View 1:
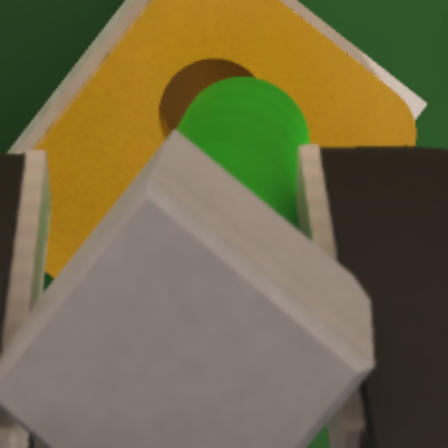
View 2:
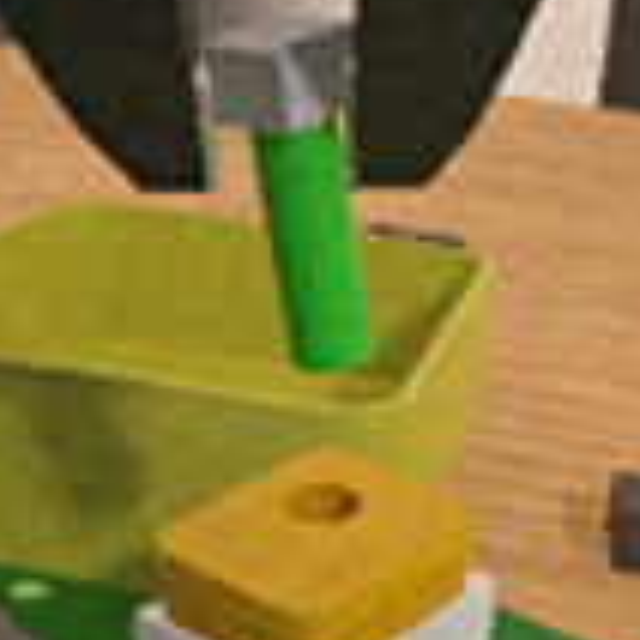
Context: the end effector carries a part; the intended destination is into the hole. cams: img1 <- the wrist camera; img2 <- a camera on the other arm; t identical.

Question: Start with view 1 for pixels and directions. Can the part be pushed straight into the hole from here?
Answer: Not yet. Swing the part's tail end 8 degrees right and 3 degrees up in the image, pivoting on its tip. Shift the part 0.16 cm left and 0.14 cm down in the image. Then push it straight in.
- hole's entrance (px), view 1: [214, 114]
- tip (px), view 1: [244, 141]
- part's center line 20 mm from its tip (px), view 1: [218, 226]
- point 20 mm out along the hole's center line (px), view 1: [224, 160]
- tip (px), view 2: [332, 354]
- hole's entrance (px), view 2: [321, 502]
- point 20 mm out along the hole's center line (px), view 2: [319, 358]
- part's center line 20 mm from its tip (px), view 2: [305, 203]
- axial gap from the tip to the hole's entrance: 1.99 cm
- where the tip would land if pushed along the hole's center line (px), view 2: [334, 497]
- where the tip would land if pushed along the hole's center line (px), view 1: [230, 99]

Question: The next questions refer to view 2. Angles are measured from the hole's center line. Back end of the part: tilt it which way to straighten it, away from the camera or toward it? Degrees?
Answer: Away from the camera, 3°

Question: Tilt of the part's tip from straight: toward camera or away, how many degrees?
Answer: Away, 3°

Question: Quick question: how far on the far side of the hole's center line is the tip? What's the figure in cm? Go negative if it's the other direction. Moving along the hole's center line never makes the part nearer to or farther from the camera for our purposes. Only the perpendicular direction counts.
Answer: 0.13

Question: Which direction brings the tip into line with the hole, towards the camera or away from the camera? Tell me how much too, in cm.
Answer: 0.13 cm towards

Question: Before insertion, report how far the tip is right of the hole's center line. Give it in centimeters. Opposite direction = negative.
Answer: 0.17

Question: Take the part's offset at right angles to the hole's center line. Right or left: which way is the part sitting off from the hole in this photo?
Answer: right
